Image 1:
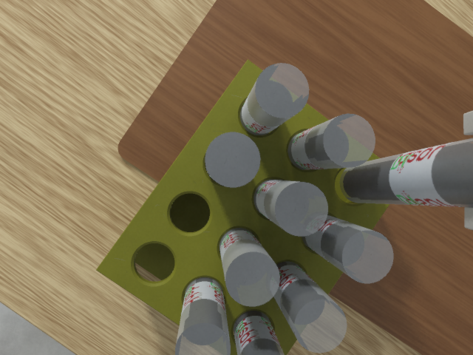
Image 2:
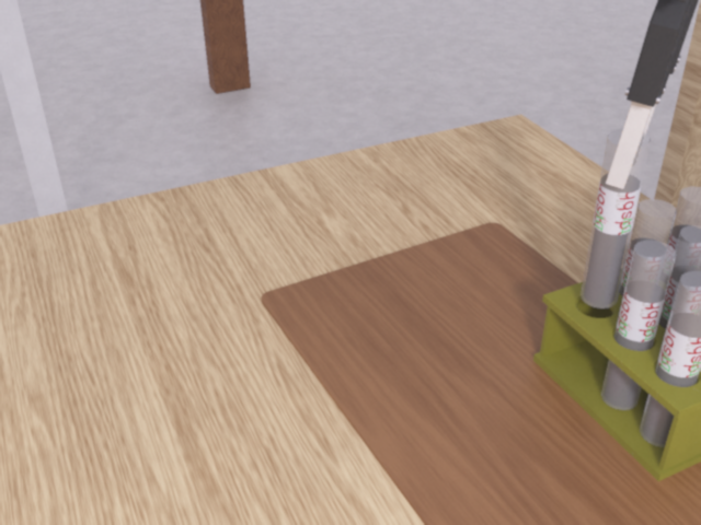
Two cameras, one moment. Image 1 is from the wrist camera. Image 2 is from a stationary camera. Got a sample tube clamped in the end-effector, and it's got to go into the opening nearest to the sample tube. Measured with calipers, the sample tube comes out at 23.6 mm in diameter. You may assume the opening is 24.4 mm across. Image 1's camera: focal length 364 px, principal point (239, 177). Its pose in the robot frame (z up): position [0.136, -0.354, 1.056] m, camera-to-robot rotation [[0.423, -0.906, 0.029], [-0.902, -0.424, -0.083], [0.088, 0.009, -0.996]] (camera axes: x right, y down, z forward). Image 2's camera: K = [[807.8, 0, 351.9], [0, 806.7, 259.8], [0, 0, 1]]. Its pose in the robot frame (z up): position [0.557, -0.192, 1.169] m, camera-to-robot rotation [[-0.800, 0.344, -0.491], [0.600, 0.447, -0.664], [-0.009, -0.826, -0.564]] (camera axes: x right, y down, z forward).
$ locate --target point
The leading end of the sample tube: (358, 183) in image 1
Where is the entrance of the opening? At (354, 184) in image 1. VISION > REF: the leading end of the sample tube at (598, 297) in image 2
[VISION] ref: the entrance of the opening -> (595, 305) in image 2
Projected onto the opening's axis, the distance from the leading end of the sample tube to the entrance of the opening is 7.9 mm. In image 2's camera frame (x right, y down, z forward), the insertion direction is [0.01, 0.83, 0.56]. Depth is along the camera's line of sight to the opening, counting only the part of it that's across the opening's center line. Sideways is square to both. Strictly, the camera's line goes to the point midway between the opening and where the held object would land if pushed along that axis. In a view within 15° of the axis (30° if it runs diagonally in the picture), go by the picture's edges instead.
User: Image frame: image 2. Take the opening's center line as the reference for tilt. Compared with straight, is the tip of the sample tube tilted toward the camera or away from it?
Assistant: The tip is tilted 3.5° away from the camera.
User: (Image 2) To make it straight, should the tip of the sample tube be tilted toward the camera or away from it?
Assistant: The tip should be tilted 3.5° toward the camera.
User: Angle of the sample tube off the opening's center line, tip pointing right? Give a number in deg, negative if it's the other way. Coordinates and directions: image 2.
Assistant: 0.7
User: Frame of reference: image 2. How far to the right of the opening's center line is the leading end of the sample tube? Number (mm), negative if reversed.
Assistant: 0.8
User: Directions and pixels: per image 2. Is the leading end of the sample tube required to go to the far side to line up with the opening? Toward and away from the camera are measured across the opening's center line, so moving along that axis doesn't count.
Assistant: Yes
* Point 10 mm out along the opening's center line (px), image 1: (361, 185)
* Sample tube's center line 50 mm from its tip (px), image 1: (402, 179)
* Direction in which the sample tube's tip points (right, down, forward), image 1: [-0.09, 0.05, 0.99]
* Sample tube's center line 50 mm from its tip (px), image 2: (610, 236)
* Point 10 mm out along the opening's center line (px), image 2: (598, 293)
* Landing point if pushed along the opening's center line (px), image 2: (596, 307)
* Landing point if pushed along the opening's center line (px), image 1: (352, 183)
